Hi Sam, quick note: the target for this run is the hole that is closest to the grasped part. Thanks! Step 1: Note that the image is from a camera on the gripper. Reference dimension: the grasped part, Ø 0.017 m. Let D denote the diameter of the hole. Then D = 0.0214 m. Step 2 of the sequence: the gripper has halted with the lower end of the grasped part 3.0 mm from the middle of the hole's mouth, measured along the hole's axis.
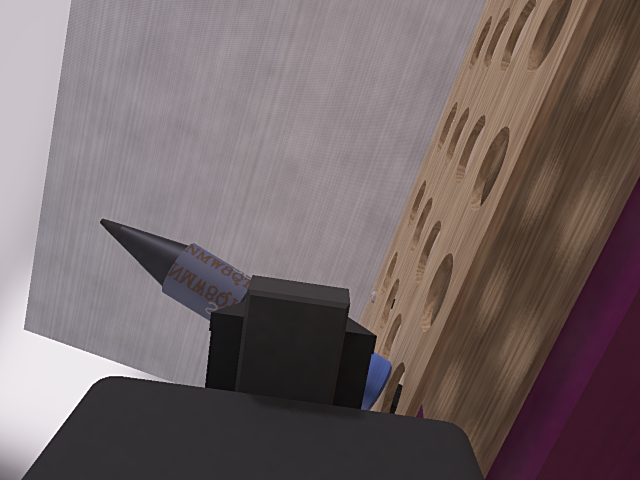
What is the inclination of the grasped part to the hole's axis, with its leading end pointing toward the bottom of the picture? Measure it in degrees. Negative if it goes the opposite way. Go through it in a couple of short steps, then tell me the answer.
Leading end at (378, 388)
50 mm back along its center line: (230, 299)
If it were straight, that would be at (214, 331)
The difference has a component of 35.5 px toward the top of the picture
At about 3.5 px/mm, that's 35.5 / 3.5 = 10.1 mm
Its back end leans asin(10.1 / 50) = 12° that way, so its leading end points toward the bottom of the picture
=> +12

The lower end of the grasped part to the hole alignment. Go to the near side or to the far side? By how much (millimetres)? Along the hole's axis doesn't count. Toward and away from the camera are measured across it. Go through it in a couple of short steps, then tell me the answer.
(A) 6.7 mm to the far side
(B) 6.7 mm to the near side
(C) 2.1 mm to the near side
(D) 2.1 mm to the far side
Leading end at (378, 388), hole at (390, 399)
Gap along the axis ≈ 3.0 mm
Pushed straight in, it lands at (388, 392)
Its miss has a component of 4.5 px to the far side
Scale that way ≈ 0.67 px/mm
Offset = 4.5 / 0.67 = 6.7 mm
=> B

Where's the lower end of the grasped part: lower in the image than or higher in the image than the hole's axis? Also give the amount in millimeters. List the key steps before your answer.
Leading end at (378, 388), hole at (390, 399)
Gap along the axis ≈ 3.0 mm
Pushed straight in, it lands at (388, 392)
Its miss has a component of 6.0 px toward the top of the picture
Scale that way ≈ 3.63 px/mm
Offset = 6.0 / 3.63 = 1.7 mm
=> 1.7 mm higher

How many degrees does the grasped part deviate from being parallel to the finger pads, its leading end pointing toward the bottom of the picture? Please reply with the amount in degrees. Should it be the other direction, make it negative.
+20

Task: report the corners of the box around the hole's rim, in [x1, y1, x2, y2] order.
[377, 362, 404, 438]

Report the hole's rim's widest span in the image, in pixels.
79

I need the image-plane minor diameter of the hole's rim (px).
15

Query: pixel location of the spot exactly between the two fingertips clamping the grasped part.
(290, 331)

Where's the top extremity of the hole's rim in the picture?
(402, 362)

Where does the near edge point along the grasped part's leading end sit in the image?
(382, 390)

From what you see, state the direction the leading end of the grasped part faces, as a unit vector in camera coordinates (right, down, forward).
[0.86, 0.51, -0.05]

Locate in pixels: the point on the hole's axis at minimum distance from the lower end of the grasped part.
(380, 396)
